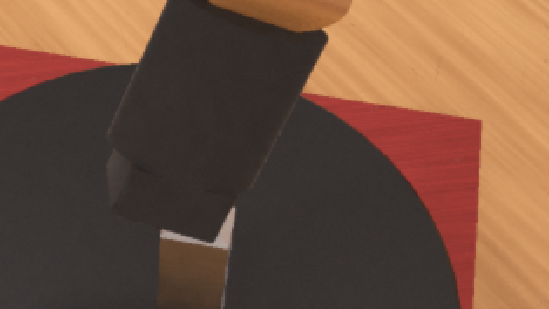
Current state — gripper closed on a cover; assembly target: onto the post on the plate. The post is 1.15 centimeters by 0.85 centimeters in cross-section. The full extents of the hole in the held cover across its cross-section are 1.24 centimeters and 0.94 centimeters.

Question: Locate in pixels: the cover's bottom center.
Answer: (159, 204)
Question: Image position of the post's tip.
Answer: (198, 216)
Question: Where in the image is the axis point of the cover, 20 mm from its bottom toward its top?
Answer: (208, 101)
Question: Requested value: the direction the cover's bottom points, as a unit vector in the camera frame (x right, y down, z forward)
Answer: [-0.36, 0.82, 0.45]
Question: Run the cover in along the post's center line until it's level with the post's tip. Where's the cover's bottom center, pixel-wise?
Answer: (157, 241)
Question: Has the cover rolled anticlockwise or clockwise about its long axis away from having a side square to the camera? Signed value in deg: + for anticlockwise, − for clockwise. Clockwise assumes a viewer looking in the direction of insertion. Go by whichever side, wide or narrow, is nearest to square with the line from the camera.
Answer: 19
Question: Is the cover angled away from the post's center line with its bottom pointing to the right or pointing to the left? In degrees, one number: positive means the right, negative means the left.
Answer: -19
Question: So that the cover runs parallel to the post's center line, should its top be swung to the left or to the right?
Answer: Left
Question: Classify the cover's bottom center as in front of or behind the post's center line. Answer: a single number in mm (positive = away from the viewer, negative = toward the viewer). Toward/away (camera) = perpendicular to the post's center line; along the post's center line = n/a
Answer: -6
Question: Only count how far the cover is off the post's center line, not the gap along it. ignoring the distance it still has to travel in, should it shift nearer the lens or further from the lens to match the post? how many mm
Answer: further from the lens, 6 mm
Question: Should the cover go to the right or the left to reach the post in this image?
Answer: The right
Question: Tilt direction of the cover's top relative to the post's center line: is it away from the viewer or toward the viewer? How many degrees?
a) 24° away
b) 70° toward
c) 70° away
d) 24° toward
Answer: a
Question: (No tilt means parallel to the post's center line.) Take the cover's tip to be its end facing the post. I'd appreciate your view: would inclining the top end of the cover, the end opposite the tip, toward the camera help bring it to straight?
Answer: Yes
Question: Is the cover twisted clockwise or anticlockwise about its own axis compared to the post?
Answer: Anticlockwise
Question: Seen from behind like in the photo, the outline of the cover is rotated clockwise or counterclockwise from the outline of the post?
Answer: counterclockwise
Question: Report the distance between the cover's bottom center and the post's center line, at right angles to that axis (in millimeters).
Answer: 9
